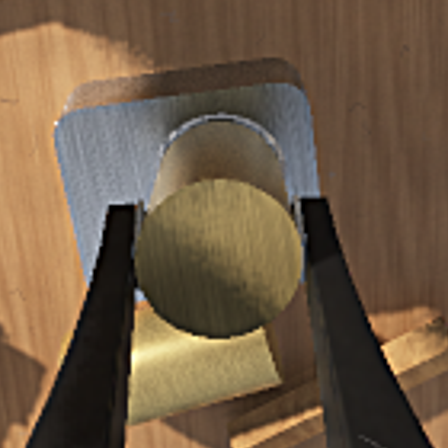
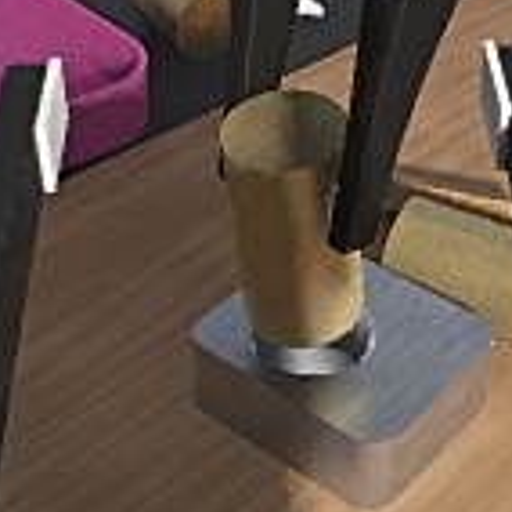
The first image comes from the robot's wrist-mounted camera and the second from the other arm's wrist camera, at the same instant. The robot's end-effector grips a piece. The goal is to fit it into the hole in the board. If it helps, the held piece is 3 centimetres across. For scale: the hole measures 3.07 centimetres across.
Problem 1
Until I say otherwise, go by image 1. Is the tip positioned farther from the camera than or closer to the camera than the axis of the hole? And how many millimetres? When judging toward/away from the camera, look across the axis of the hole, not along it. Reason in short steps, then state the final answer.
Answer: Image 1: tip at [220, 182], hole at [220, 177]
Image 2: tip at [304, 302], hole at [311, 329]
Let g be the gap along the axis, d the offset away from image 1's camera, and s the offset to the right in image 1
s ≈ -0.1 mm
In image 1 it looks 1.4 mm out along the axis: 0.42 g + 0.91 d = 1.4
In image 2 it looks 6.4 mm out along the axis: 0.77 g + 0.46 d + 0.43 s = 6.4
Solving: g = 10.3 mm, d = -3.2 mm
Answer: Closer, 3.2 mm
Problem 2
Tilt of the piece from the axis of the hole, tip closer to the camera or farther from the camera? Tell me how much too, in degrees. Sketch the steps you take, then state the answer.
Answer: If it were straight, the piece would be seen about 25° from end-on
It's seen about 15° from end-on
Its back end leans 25 - 15 = 10° closer to the camera, so its tip points farther from the camera
Answer: Farther, 10°
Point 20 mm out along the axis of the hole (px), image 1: [221, 213]
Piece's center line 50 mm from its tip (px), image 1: [219, 250]
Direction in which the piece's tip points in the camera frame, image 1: [-0.07, -0.19, 0.98]
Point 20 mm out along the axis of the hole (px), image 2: [314, 264]
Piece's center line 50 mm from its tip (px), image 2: [286, 147]
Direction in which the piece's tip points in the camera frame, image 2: [0.06, 0.86, 0.51]
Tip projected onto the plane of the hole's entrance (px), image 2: [302, 334]
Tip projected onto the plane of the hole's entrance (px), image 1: [219, 165]
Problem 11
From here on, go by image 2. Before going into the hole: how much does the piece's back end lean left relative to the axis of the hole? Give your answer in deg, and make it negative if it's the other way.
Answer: 7
